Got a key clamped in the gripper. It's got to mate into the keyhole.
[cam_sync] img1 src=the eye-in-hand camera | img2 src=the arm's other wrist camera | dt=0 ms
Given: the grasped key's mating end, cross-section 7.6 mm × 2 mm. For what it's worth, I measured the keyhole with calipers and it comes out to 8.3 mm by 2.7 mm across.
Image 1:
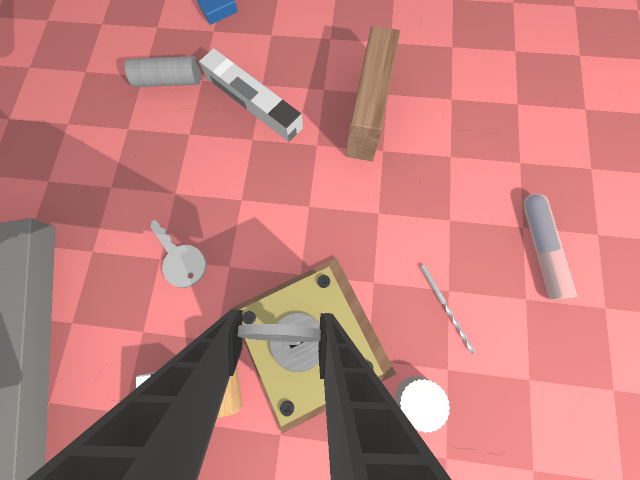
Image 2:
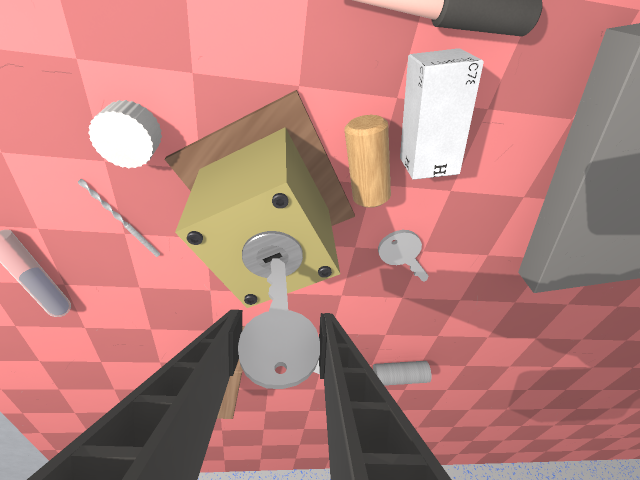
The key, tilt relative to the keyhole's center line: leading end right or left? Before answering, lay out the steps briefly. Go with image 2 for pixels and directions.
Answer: Leading end at [275, 260]
50 mm back along its center line: [281, 377]
If it were straight, that would be at [272, 371]
The difference has a component of 8.7 px right
At about 3.24 px/mm, that's 8.7 / 3.24 = 2.7 mm
Its rear end leans asin(2.7 / 50) = 3° that way, so its leading end points left
Answer: Left
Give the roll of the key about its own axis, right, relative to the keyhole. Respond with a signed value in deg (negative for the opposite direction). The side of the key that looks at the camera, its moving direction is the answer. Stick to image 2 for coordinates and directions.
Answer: 28
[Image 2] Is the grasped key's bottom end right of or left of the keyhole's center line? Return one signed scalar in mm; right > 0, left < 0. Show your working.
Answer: Leading end at [275, 260], keyhole at [272, 257]
Gap along the axis ≈ 1.7 mm
Pushed straight in, it lands at [275, 257]
Its miss has a component of 2.8 px right
Scale that way ≈ 2.39 px/mm
Offset = 2.8 / 2.39 = 1.2 mm
Answer: 1.2
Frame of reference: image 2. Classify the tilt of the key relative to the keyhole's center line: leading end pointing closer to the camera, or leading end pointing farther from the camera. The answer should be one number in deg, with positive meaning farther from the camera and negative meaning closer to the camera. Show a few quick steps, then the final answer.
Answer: Leading end at [275, 260]
50 mm back along its center line: [281, 377]
If it were straight, that would be at [272, 371]
The difference has a component of 7.6 px farther from the camera
At about 1.68 px/mm, that's 7.6 / 1.68 = 4.5 mm
Its rear end leans asin(4.5 / 50) = 5° that way, so its leading end points closer to the camera
Answer: -5
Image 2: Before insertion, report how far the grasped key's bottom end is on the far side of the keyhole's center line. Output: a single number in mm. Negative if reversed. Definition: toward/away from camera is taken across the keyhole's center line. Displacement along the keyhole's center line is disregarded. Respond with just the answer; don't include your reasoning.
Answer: -0.4
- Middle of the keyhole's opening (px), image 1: [297, 341]
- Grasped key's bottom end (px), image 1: [294, 342]
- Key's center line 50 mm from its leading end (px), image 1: [274, 330]
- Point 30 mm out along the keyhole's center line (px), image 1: [291, 343]
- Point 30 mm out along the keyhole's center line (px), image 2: [270, 315]
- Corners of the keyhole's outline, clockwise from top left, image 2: [262, 259], [279, 252], [282, 256], [265, 263]
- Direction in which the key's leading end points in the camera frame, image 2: [-0.11, -0.71, 0.69]
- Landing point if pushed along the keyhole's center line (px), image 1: [295, 342]
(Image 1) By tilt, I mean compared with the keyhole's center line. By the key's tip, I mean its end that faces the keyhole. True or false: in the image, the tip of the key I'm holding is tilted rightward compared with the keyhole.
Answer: True
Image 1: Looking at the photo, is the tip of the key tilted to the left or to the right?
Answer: To the right.
